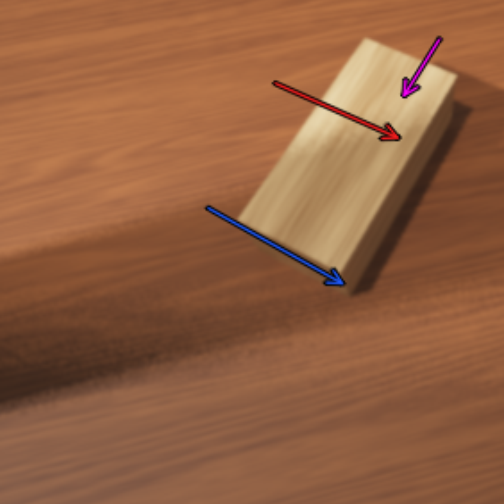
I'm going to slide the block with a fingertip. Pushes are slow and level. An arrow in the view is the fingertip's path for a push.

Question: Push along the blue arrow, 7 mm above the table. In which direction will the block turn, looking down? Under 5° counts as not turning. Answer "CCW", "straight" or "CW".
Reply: CCW
